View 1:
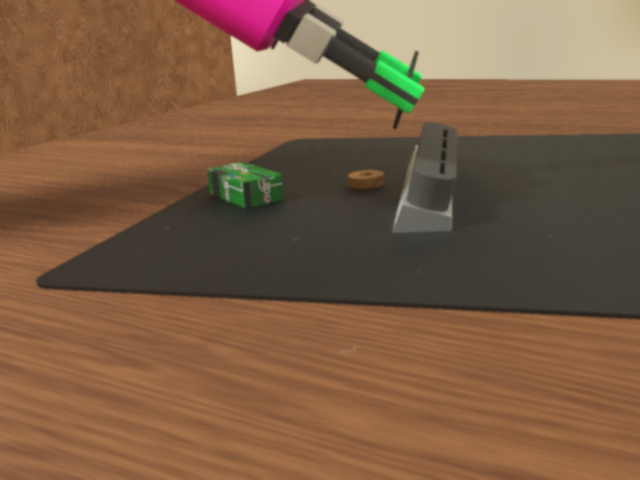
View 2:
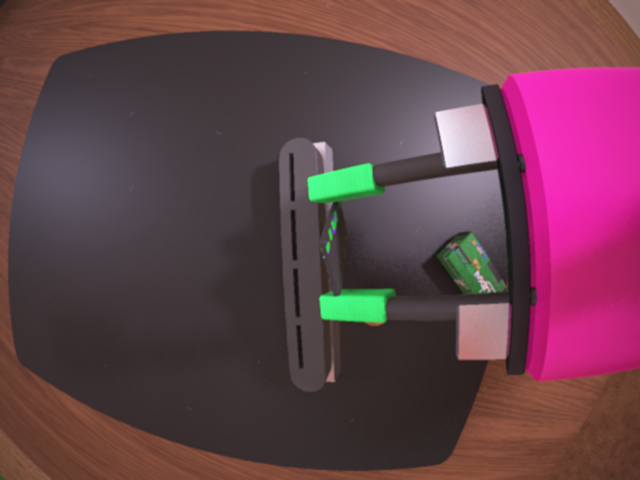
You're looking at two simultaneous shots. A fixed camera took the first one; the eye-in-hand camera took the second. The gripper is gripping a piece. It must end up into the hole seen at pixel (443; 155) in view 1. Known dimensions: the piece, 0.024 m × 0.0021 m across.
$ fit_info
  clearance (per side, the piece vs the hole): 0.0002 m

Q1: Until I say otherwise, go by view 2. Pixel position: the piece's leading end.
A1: (342, 222)
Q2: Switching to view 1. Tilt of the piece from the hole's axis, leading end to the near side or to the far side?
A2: Near side
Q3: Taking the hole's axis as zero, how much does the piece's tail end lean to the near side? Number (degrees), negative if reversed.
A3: -32
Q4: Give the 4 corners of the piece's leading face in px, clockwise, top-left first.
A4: (398, 111), (402, 112), (396, 129), (392, 128)
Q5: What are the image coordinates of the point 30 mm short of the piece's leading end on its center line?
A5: (412, 65)
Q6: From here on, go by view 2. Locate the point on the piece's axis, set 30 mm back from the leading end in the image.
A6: (331, 268)
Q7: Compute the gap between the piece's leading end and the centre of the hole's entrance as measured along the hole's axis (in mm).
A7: 12.1 mm
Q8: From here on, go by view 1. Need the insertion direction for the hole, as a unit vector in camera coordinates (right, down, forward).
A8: [-0.20, 0.93, 0.32]
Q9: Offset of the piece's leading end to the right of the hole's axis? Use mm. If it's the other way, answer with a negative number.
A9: -25.6
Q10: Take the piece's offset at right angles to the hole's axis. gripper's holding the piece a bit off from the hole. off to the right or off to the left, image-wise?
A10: to the left
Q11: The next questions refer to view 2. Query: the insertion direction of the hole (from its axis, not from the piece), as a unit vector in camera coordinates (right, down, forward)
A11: [0.23, -0.02, 0.97]
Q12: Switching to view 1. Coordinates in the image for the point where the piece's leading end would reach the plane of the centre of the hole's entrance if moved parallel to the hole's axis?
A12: (391, 144)
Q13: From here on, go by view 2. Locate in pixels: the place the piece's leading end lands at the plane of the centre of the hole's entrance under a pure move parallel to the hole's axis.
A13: (346, 223)
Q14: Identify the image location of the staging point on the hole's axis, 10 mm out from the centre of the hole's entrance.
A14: (286, 235)
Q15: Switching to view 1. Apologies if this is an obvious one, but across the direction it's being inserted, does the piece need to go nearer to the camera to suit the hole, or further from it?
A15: further
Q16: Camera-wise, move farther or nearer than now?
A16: Farther
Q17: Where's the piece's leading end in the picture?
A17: (397, 120)
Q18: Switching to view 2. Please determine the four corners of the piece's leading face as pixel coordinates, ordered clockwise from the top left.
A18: (334, 197), (339, 196), (349, 246), (345, 246)
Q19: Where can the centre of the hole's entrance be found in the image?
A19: (293, 235)
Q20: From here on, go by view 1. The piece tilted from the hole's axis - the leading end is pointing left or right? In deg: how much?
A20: Left, 1°
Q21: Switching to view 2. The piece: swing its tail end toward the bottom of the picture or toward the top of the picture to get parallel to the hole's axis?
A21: Up
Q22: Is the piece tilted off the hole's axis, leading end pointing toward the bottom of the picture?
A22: No
